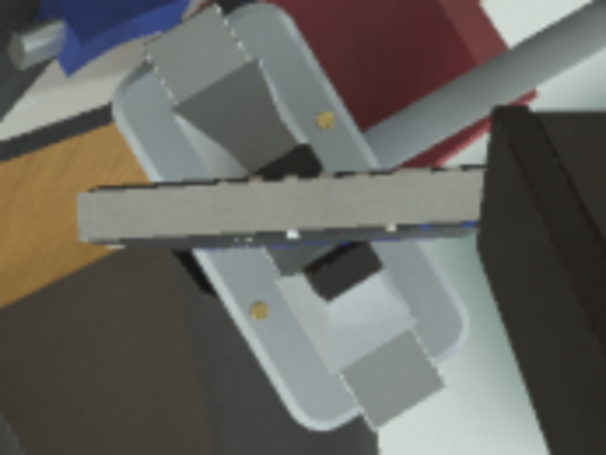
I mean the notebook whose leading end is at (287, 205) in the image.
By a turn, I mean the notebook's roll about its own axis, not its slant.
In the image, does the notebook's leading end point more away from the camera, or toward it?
Toward
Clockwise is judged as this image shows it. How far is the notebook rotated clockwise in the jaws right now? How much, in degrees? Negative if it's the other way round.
27.7
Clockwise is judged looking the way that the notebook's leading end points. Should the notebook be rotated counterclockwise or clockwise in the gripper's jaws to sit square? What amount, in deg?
27.7° clockwise
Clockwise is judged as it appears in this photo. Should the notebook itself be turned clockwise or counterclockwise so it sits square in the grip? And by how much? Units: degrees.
27.7° counterclockwise
